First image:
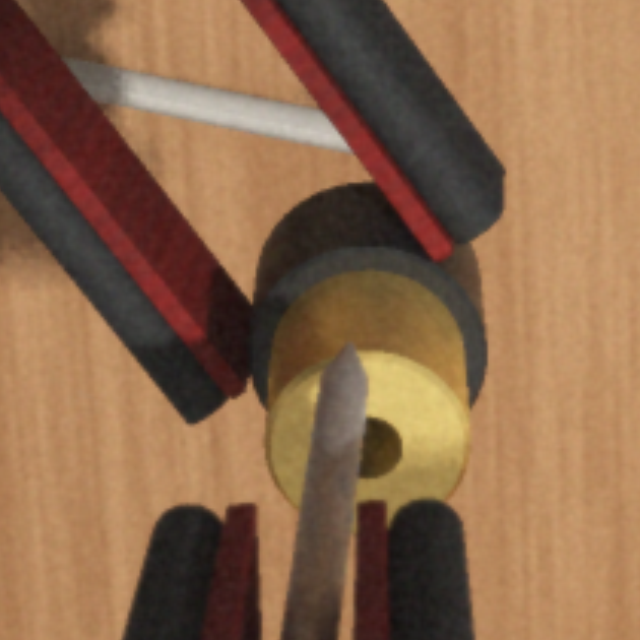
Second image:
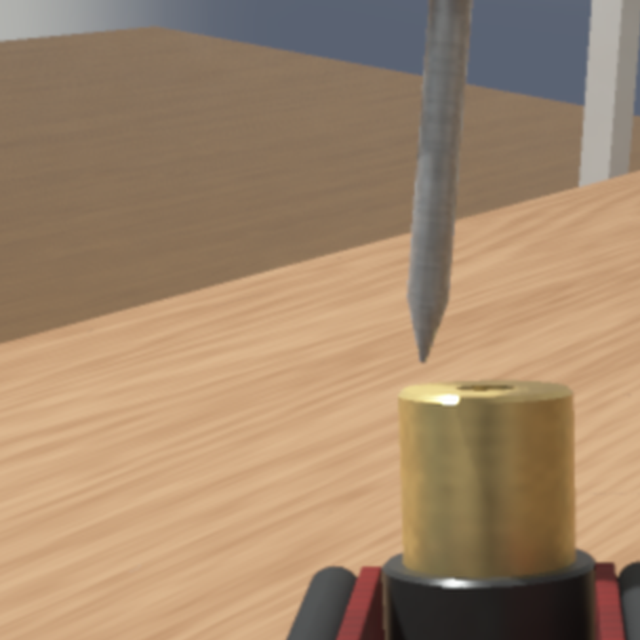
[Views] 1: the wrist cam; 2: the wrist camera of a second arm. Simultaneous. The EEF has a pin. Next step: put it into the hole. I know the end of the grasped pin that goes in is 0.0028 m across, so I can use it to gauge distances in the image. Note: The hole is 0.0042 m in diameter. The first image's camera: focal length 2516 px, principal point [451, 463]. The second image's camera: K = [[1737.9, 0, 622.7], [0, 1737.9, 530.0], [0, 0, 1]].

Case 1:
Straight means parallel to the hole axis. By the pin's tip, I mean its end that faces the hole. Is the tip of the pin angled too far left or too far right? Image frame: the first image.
Too far right

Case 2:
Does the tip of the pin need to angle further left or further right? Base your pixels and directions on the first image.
Further left

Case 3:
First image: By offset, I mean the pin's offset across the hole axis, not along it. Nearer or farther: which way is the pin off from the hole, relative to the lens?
Nearer

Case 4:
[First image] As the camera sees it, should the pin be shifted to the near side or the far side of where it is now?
the far side

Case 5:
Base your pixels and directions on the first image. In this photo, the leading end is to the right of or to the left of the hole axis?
left

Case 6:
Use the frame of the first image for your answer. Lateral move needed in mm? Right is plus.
1.1 mm

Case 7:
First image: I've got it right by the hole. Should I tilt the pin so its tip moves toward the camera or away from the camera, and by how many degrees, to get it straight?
Tip away from the camera, 5°

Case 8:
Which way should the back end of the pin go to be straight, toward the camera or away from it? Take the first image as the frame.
Toward the camera, by 5°.
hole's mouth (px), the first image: [367, 448]
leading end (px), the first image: [349, 345]
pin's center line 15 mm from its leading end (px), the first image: [329, 489]
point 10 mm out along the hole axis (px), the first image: [367, 530]
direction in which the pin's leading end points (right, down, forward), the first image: [0.04, -0.54, 0.84]
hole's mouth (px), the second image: [485, 388]
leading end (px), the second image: [423, 362]
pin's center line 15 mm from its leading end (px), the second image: [440, 132]
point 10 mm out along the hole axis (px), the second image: [482, 244]
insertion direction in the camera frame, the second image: [0.01, 0.98, 0.18]
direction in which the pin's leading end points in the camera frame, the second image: [-0.09, 0.99, 0.14]
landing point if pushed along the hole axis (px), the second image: [424, 399]
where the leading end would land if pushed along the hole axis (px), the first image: [350, 327]
